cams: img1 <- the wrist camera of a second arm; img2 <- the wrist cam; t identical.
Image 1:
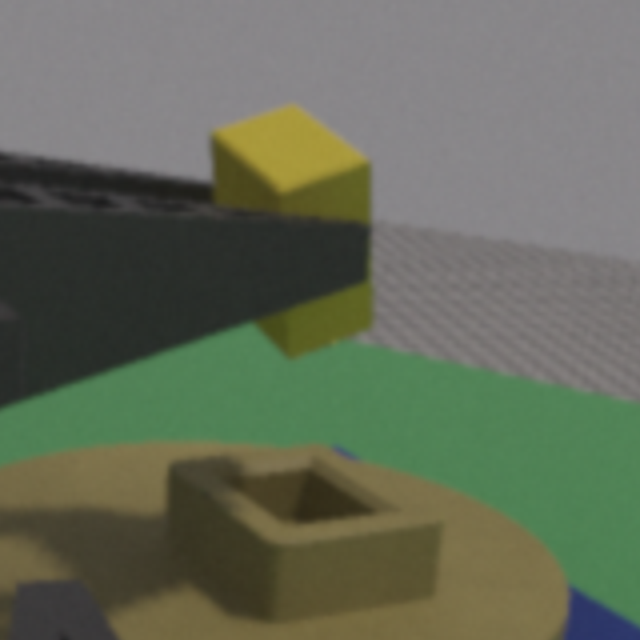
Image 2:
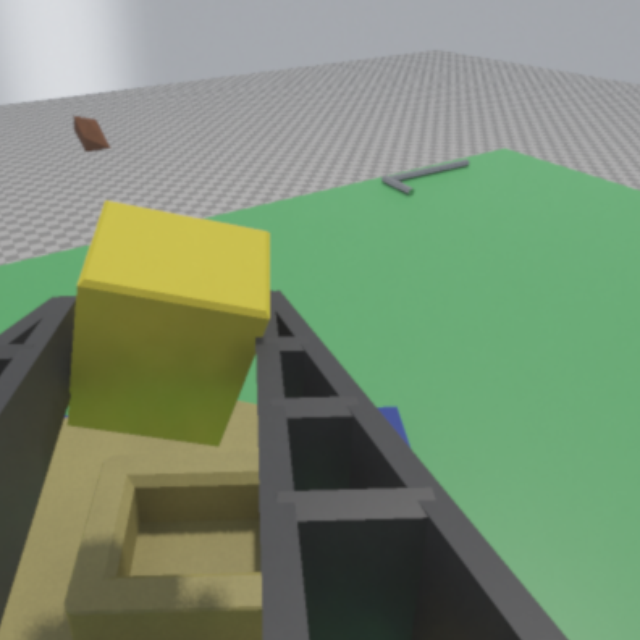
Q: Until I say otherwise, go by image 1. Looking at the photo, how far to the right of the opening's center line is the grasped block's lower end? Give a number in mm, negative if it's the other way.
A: -3.2
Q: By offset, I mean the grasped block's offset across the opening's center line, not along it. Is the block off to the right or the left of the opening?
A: It's off to the left.
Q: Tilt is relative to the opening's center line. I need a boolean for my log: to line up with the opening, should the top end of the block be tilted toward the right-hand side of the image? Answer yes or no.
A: yes
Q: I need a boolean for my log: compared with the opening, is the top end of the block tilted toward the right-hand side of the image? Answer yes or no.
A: no
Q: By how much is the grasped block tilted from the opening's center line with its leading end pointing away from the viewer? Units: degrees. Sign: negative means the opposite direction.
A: 21
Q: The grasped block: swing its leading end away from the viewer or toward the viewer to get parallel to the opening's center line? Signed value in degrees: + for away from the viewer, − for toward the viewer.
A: -21
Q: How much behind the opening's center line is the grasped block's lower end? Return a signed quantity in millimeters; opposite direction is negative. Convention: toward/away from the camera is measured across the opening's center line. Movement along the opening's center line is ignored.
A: 4.6
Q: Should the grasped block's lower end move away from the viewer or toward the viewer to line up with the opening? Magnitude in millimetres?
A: Toward, 4.6 mm
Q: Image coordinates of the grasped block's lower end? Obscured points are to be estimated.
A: x=296, y=314
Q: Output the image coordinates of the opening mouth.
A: x=300, y=488
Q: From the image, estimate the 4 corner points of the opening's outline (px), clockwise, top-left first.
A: x=217, y=470, x=309, y=459, x=388, y=508, x=290, y=522
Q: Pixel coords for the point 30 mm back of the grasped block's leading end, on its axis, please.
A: x=288, y=168
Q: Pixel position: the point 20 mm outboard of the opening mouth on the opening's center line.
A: x=308, y=385
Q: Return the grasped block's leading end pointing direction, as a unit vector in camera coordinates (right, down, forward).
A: [0.12, 0.77, 0.63]
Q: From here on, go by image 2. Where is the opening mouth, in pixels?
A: x=195, y=520
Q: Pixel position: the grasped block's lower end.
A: x=151, y=393
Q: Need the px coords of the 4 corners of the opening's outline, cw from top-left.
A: x=133, y=481, x=264, y=477, x=267, y=565, x=115, y=569
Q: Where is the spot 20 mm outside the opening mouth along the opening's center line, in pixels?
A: x=188, y=443
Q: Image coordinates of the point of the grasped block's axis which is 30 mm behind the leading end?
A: x=178, y=276
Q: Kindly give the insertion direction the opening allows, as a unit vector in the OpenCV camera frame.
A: [0.02, 0.90, 0.43]
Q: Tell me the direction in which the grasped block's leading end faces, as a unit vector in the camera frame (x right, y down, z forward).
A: [-0.24, 0.72, 0.65]
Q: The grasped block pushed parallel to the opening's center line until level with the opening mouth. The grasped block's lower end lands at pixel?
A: x=167, y=522
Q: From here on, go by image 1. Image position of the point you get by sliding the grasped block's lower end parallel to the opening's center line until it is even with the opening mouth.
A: x=284, y=479
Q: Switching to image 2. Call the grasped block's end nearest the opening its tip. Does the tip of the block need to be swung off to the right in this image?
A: Yes.
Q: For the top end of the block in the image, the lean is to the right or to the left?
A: right
